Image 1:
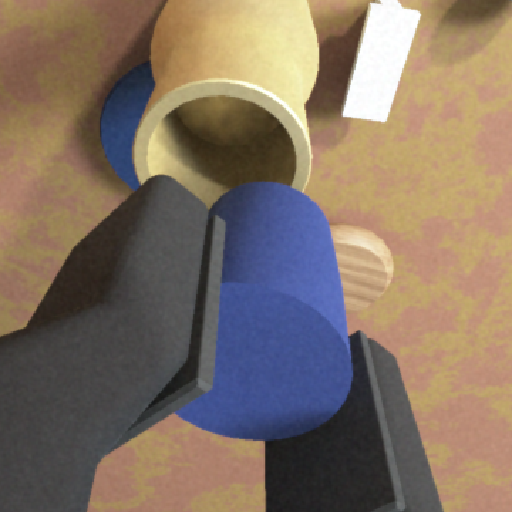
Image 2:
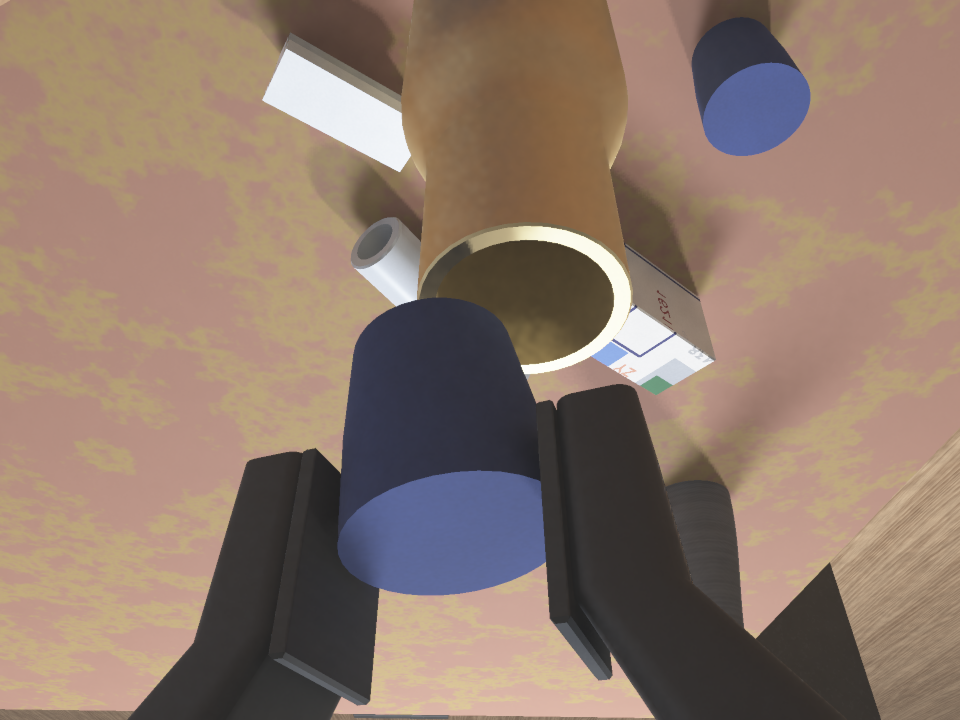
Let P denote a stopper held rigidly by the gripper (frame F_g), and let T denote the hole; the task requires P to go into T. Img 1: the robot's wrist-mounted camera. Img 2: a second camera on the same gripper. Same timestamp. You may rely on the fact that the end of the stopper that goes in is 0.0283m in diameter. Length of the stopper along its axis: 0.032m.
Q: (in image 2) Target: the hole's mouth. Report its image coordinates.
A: x=524, y=308
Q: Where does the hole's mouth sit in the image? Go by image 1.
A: x=222, y=164
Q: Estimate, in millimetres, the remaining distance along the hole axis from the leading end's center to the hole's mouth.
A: 7.8 mm
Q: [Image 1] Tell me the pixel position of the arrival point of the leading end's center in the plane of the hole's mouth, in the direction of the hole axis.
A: x=266, y=214
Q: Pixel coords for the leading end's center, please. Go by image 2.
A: x=433, y=357
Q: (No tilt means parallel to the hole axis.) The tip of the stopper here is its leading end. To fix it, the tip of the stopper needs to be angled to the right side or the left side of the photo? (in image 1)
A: It needs to be angled to the left side.
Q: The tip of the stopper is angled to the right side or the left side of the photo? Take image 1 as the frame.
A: It is angled to the right side.
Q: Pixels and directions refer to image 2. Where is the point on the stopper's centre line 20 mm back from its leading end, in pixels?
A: x=446, y=460
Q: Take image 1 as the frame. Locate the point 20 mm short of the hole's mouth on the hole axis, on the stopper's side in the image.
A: x=214, y=229
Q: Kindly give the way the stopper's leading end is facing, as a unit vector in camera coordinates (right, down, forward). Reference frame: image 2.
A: [-0.14, -0.72, 0.68]
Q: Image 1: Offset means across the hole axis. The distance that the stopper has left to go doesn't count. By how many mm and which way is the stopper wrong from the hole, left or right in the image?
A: 9.3 mm right
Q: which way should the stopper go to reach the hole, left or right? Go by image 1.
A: left
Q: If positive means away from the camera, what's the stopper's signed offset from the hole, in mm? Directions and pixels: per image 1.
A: +11.5 mm
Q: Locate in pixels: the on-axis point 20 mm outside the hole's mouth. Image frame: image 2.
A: x=529, y=408
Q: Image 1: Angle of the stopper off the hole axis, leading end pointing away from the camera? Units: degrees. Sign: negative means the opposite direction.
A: 5.5
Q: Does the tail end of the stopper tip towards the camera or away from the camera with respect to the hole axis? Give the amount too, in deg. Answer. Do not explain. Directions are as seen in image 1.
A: 5.5° towards
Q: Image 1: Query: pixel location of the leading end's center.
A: x=266, y=238
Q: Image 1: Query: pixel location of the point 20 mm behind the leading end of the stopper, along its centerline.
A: x=253, y=308
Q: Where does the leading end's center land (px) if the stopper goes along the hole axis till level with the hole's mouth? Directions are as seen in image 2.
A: x=435, y=320
